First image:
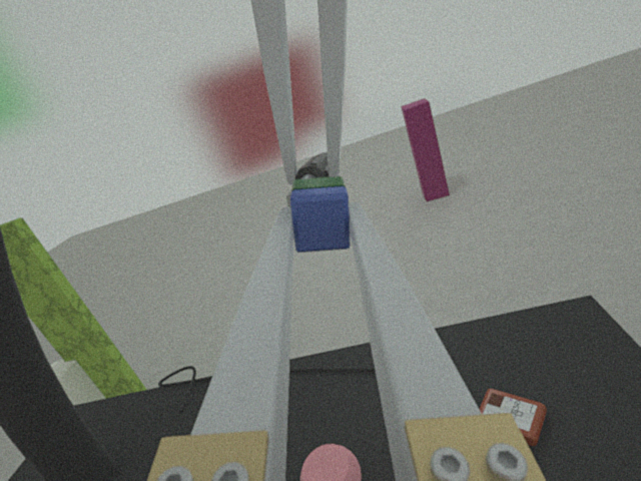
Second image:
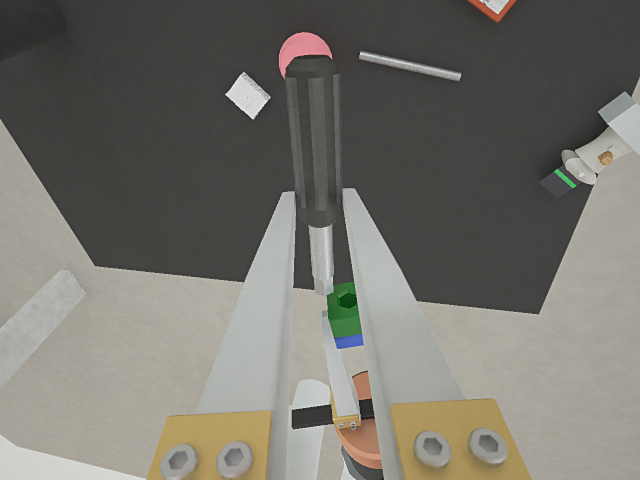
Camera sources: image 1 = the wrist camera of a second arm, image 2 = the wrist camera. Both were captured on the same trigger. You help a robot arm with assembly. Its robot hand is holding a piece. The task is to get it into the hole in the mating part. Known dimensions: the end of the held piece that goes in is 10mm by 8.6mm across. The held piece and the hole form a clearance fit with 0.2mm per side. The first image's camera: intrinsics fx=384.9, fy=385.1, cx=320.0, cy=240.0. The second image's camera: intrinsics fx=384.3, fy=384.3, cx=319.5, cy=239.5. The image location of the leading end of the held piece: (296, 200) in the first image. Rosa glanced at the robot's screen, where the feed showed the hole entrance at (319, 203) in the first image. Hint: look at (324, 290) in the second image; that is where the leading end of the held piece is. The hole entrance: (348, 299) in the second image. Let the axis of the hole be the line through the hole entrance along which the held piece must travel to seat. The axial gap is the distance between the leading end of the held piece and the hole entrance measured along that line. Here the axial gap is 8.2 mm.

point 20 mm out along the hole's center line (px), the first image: (318, 189)
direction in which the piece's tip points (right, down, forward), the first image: [-0.13, 0.34, -0.93]
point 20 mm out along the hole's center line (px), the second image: (341, 269)
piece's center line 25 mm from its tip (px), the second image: (321, 246)
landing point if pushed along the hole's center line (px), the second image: (327, 301)
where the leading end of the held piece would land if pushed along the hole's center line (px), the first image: (295, 206)

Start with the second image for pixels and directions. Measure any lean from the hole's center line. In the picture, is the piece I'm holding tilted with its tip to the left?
Yes

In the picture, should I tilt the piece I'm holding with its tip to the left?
No

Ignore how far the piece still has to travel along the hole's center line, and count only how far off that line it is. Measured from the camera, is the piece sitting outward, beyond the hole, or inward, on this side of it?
Outward

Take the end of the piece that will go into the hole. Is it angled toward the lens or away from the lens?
Toward the lens

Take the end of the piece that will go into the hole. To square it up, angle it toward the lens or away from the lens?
Away from the lens

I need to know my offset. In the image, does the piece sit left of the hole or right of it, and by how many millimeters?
Left of it, 10.2 mm

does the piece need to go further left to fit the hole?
no
